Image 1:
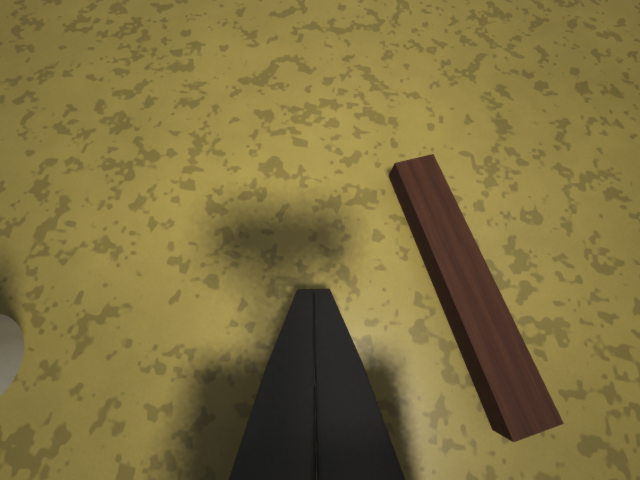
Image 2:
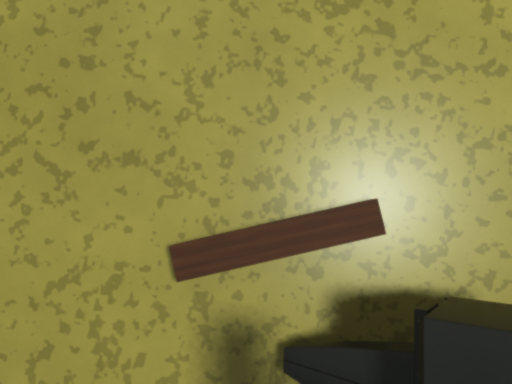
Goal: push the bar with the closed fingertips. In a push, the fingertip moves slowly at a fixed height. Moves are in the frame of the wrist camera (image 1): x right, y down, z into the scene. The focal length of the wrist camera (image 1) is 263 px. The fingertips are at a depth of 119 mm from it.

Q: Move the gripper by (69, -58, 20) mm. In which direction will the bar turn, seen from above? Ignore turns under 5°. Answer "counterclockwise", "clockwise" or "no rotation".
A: clockwise
